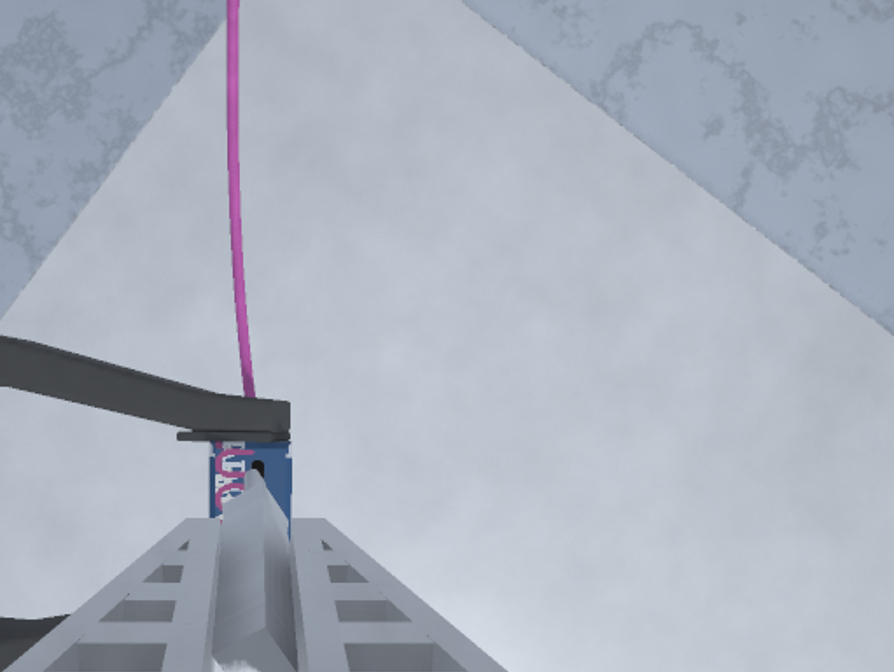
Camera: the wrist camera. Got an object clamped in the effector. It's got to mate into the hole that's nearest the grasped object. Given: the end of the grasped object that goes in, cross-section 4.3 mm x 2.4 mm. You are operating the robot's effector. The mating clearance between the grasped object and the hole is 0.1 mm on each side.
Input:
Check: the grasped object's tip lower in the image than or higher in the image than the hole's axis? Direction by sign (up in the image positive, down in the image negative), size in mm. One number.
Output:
1.8
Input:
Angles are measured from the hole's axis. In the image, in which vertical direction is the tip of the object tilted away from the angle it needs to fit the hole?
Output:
Up
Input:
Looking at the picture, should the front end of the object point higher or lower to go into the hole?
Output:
lower
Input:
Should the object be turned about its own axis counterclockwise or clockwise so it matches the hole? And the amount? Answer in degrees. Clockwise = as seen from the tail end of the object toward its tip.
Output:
Clockwise, 32 degrees
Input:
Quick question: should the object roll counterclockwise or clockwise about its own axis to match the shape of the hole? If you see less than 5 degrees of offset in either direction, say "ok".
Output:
Clockwise
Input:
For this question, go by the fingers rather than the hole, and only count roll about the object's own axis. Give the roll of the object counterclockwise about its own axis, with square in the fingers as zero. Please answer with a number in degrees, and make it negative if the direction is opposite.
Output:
31
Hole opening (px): [257, 470]
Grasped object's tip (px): [255, 480]
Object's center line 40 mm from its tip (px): [255, 614]
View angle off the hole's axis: 4 degrees
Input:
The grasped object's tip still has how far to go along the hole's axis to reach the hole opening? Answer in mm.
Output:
Unclear when looking along the axis: probably 39 to 58 mm. A side view would settle it.
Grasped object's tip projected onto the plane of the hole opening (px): [257, 462]
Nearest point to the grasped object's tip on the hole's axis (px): [256, 490]
